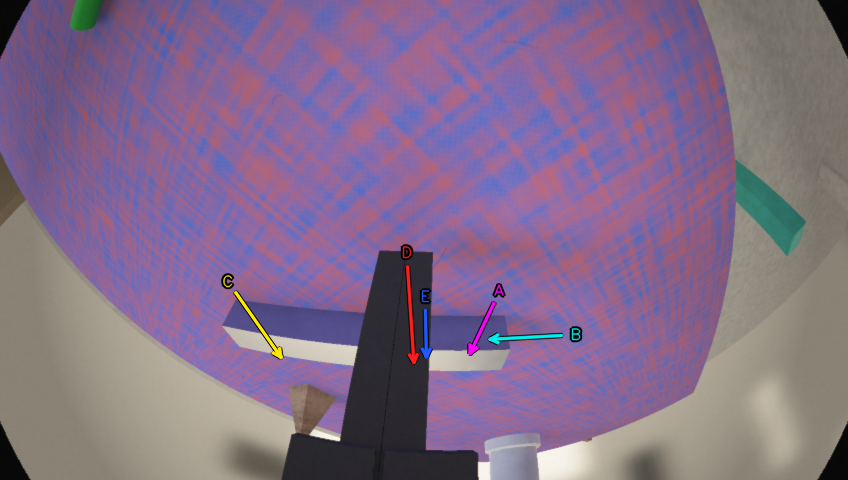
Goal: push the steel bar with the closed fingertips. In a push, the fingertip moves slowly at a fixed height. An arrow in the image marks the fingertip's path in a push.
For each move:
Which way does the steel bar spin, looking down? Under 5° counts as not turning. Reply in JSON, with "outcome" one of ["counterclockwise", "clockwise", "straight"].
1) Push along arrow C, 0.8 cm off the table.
{"outcome": "counterclockwise"}
